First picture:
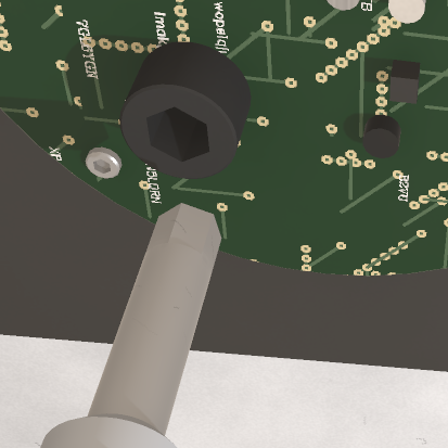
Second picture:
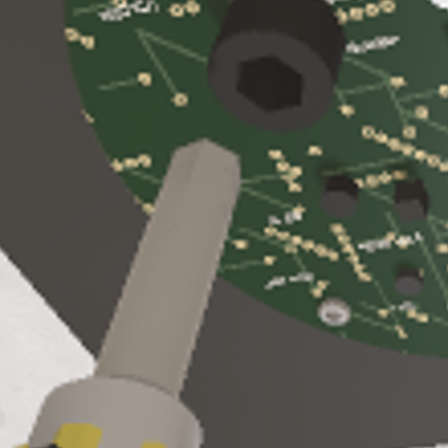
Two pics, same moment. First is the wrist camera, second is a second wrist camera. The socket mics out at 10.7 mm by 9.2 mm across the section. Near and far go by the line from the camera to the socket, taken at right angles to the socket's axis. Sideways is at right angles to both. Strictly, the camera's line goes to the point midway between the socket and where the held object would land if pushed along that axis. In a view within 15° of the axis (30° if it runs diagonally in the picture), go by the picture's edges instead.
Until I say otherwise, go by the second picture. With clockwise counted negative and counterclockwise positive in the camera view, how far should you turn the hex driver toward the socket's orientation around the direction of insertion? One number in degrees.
-10°
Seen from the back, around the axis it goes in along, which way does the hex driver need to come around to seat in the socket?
Clockwise
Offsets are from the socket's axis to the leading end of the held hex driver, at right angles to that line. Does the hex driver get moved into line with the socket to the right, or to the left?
right
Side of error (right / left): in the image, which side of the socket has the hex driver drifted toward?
Left
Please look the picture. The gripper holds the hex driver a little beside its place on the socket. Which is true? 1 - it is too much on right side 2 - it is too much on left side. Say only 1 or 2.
2
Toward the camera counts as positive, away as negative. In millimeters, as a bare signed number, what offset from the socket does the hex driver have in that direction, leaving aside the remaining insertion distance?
-8.2
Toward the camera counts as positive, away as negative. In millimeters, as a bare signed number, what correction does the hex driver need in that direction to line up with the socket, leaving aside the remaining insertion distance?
8.2
